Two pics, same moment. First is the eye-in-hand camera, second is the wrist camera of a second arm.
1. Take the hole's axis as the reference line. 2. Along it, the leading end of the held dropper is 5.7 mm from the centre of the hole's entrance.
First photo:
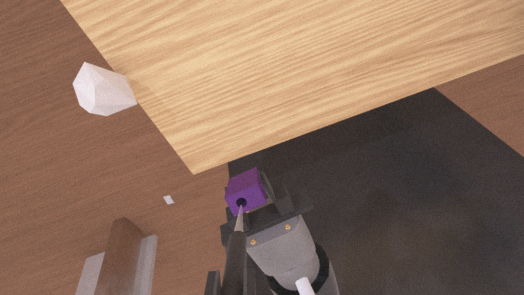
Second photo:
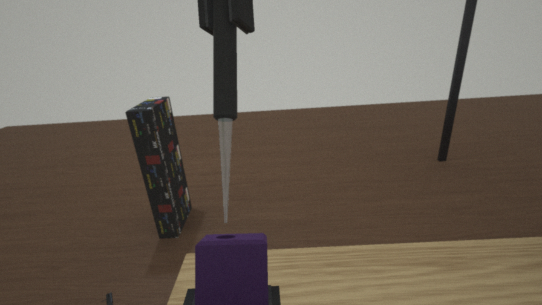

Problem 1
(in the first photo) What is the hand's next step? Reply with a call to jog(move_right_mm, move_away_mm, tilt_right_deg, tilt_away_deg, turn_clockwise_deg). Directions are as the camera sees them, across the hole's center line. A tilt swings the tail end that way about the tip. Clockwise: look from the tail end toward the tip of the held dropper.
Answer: jog(0.0, 0.0, 0, 0, 0)
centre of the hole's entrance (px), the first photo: (241, 202)
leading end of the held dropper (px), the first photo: (241, 205)
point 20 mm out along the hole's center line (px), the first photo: (240, 214)
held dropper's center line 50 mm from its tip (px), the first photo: (237, 244)
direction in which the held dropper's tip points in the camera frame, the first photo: [-0.03, -0.22, 0.97]
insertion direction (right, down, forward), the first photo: [-0.03, -0.22, 0.97]
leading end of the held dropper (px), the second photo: (225, 222)
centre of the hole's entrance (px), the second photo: (225, 236)
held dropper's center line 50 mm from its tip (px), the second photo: (225, 104)
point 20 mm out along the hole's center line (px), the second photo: (225, 187)
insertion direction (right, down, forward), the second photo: [0.02, 0.99, -0.10]
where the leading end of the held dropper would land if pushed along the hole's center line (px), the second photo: (225, 236)
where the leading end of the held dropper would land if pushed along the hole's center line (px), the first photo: (241, 202)
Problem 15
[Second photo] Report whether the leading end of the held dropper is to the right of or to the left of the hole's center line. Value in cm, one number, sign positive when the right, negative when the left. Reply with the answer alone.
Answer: 0.0
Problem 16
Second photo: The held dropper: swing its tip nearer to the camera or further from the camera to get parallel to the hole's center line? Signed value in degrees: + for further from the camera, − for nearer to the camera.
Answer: 0
